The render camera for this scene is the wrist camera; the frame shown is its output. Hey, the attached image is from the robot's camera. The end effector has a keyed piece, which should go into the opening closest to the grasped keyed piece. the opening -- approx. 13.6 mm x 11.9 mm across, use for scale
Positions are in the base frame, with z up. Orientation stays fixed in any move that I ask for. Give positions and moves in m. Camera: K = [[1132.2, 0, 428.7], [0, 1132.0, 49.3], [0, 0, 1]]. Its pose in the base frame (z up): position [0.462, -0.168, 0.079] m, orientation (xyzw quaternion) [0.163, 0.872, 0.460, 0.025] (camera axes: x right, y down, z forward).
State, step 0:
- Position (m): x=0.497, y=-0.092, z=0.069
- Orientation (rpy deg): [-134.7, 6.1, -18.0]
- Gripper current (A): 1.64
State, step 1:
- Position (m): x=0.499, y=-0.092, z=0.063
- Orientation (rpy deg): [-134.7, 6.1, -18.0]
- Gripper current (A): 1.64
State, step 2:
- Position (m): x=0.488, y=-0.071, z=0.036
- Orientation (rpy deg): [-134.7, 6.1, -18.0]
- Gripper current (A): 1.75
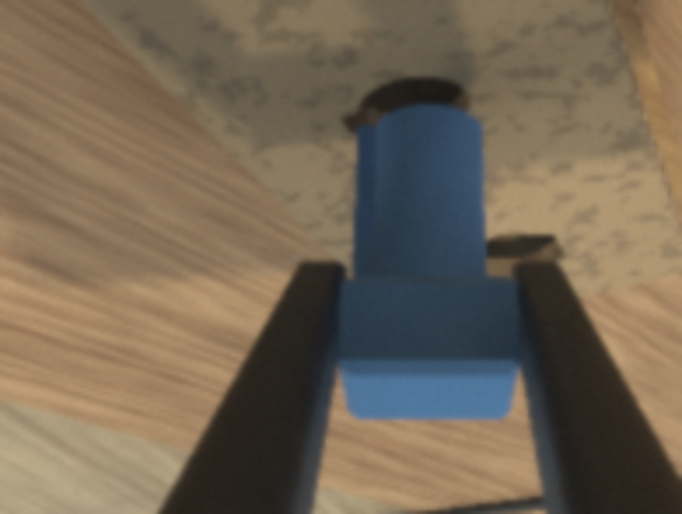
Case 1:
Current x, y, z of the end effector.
x=0.488, y=-0.071, z=0.036
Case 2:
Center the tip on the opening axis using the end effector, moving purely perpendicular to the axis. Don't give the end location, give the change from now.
x=0.001, y=0.000, z=0.000
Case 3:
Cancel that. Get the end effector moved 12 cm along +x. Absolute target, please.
x=0.608, y=-0.071, z=0.036
